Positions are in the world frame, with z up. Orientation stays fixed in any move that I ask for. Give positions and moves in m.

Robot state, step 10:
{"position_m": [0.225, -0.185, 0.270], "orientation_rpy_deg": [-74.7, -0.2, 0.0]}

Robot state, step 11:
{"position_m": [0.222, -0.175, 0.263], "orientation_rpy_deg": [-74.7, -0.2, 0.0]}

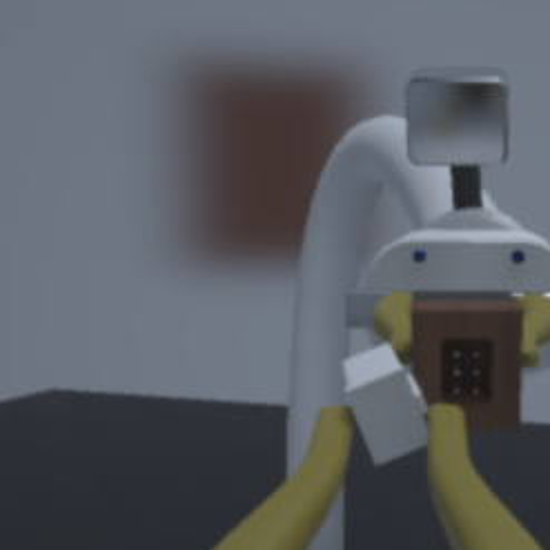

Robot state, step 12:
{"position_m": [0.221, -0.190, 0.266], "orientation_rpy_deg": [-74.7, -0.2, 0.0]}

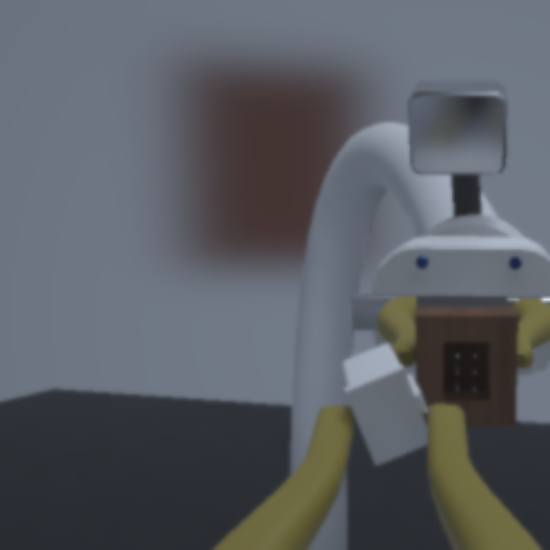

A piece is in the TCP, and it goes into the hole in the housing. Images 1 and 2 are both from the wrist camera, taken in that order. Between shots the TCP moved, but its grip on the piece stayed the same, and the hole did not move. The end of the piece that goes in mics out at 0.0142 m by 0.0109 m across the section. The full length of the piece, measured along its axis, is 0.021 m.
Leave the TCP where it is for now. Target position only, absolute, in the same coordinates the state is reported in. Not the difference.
[0.221, -0.190, 0.266]
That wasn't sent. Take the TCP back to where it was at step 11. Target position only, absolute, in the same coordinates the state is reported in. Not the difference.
[0.222, -0.175, 0.263]
